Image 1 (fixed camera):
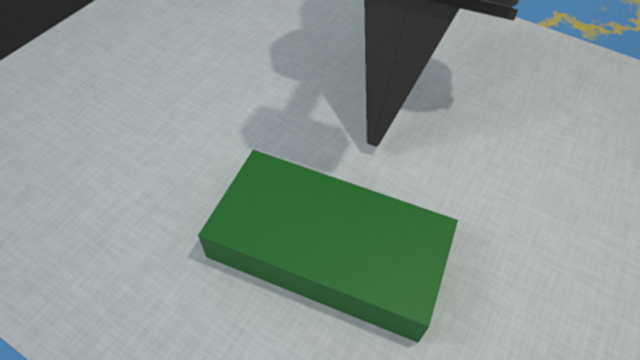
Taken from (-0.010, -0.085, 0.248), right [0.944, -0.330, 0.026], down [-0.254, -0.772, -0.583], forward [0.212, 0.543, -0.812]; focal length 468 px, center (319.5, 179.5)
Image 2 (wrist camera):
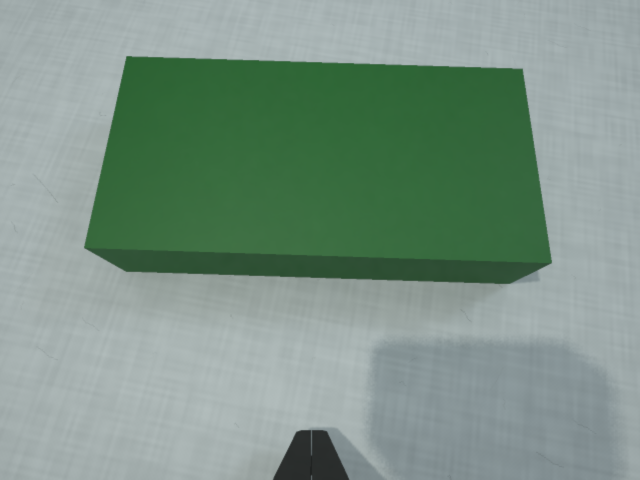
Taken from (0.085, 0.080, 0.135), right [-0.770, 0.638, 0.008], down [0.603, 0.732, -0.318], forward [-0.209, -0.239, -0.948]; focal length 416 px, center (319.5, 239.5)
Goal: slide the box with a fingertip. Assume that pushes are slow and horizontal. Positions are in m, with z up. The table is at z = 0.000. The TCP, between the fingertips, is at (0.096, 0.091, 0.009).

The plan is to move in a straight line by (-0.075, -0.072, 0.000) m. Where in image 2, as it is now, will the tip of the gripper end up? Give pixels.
(346, 117)

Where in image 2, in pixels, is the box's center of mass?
(320, 171)

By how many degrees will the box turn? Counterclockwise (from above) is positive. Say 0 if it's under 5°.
20

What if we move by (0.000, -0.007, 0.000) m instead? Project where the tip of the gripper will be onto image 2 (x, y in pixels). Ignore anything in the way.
(296, 418)

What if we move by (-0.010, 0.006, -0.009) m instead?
(350, 425)

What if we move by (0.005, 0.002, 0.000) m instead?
(300, 456)
